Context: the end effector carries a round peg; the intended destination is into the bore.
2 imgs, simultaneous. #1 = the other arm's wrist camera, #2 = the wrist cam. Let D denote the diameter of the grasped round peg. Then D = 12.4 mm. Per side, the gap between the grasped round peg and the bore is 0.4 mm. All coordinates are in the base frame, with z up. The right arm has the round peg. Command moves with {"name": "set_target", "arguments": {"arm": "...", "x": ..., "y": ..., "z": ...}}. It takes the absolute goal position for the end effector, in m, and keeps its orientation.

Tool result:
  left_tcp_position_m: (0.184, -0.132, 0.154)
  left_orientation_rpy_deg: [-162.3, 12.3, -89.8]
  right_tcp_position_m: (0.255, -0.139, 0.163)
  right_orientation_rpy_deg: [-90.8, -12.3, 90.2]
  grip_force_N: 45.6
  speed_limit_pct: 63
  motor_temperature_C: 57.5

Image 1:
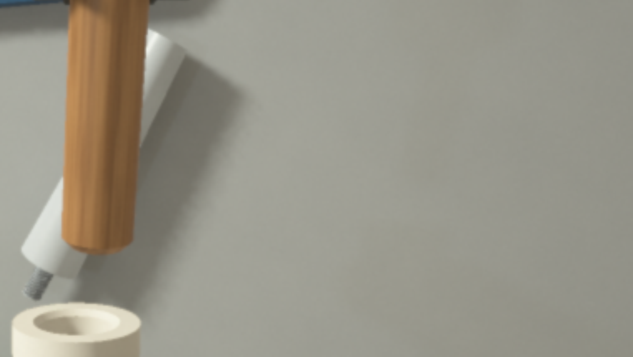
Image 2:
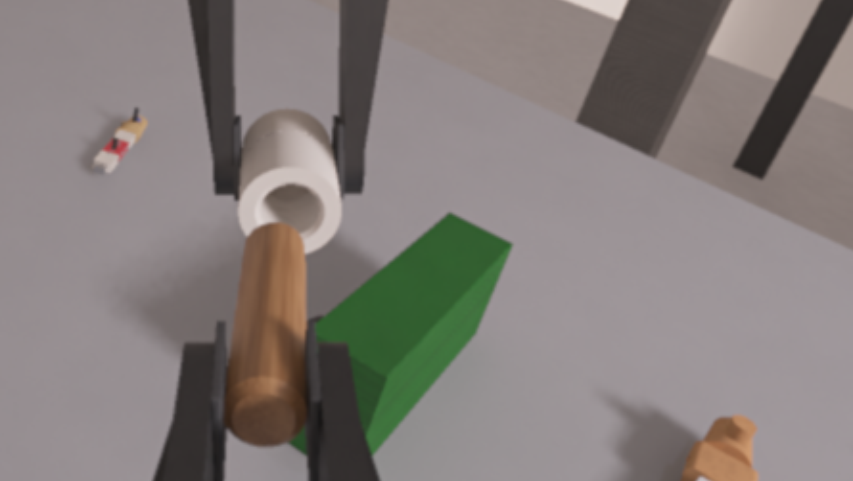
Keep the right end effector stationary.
{"name": "set_target", "arguments": {"arm": "right", "x": 0.255, "y": -0.139, "z": 0.163}}
